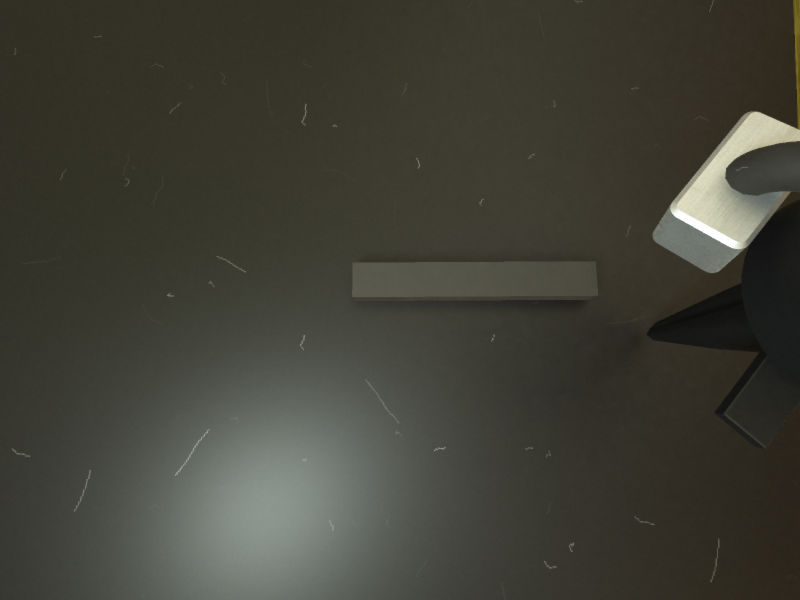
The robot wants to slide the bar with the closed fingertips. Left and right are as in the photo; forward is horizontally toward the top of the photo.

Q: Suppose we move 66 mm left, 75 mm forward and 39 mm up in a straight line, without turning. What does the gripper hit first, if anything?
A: Nothing
